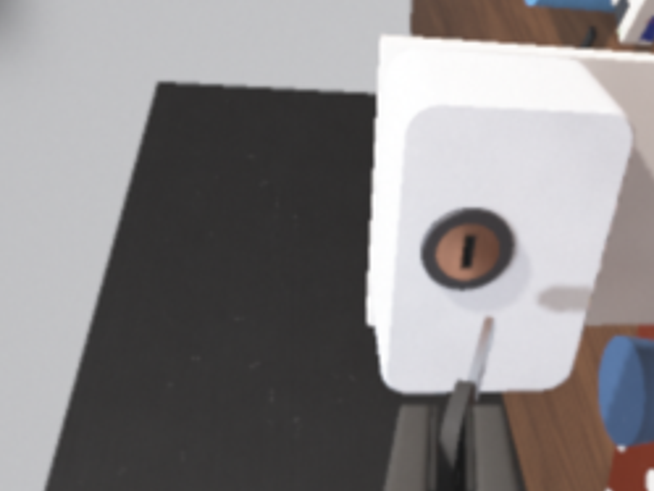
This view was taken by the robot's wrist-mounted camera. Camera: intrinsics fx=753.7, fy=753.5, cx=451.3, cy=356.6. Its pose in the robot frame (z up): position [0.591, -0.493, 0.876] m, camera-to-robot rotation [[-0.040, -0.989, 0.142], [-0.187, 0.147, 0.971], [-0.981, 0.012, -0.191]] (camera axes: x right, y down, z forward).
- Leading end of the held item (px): (491, 322)
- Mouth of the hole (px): (468, 252)
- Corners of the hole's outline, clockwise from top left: (464, 235), (476, 235), (471, 269), (459, 268)
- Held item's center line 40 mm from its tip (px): (454, 458)
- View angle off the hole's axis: 33 degrees
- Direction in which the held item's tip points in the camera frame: [0.20, -0.62, 0.76]
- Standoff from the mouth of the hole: 8 mm
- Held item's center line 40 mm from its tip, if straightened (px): (536, 459)
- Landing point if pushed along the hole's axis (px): (483, 300)
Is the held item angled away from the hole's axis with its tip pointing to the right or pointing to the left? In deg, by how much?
Right, 19 degrees
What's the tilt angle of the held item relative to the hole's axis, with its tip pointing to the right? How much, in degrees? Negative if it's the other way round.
19
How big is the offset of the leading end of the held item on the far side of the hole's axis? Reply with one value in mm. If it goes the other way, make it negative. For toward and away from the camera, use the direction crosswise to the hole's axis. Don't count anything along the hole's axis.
13
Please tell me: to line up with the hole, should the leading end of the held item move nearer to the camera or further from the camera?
Nearer
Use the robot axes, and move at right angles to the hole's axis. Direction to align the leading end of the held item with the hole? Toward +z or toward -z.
+z
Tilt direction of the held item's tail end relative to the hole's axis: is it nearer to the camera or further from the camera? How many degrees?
Nearer, 6 degrees
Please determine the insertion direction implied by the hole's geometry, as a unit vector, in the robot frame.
[0.74, 0.68, 0.00]
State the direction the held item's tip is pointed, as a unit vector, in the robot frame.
[0.72, 0.61, -0.35]
